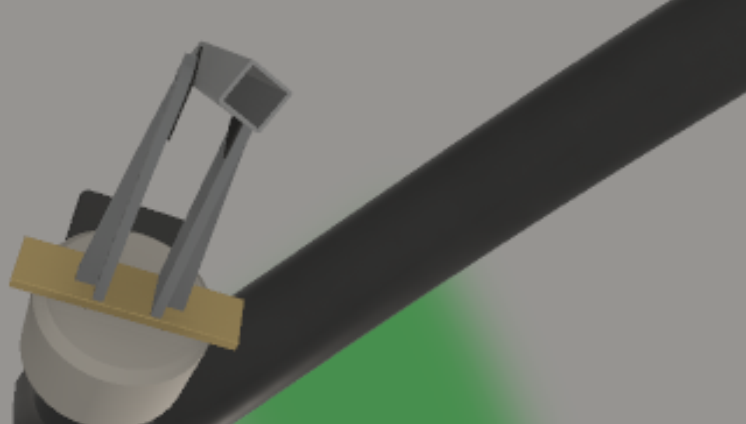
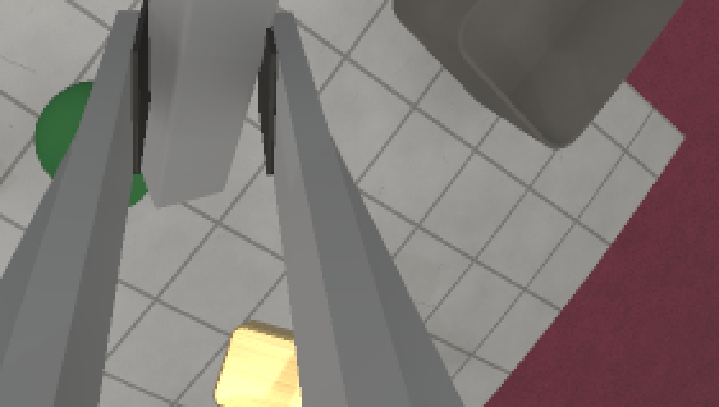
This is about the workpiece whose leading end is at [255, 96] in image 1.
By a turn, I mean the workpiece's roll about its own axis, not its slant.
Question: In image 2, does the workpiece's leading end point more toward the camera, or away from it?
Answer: away
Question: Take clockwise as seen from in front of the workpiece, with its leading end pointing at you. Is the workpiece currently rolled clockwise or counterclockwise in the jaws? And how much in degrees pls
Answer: clockwise, 20 degrees
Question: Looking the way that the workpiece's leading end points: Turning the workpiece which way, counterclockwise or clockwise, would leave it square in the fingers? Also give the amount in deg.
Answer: clockwise, 20 degrees
